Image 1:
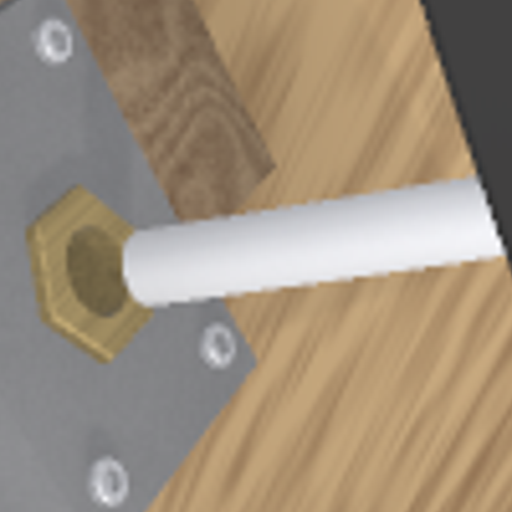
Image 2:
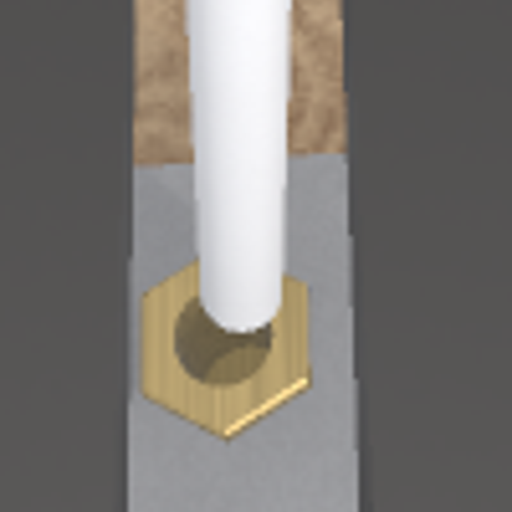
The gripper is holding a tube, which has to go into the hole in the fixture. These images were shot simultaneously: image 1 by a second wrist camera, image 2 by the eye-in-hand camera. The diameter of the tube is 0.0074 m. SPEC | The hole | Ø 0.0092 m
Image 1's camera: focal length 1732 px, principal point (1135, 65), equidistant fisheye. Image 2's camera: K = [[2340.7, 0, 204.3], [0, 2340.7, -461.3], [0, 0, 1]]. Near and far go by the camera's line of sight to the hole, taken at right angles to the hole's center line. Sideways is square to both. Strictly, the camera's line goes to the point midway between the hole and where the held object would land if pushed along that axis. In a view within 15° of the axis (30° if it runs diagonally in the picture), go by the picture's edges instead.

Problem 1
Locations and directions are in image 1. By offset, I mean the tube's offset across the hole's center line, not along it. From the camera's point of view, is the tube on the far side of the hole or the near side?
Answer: The far side
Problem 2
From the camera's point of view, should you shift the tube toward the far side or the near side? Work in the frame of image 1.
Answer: The near side
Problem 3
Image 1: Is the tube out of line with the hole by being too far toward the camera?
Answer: No
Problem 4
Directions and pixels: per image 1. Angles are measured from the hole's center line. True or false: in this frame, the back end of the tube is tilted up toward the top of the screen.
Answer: False
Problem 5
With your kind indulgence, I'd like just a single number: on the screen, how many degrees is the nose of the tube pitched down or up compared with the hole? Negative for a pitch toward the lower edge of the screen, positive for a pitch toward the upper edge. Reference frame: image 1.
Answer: +8°
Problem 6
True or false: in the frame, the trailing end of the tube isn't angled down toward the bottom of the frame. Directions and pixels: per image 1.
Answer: False
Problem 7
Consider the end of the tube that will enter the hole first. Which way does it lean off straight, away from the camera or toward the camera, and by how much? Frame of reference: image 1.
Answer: Toward the camera, 3°
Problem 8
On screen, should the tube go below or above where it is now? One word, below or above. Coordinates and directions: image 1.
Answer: above
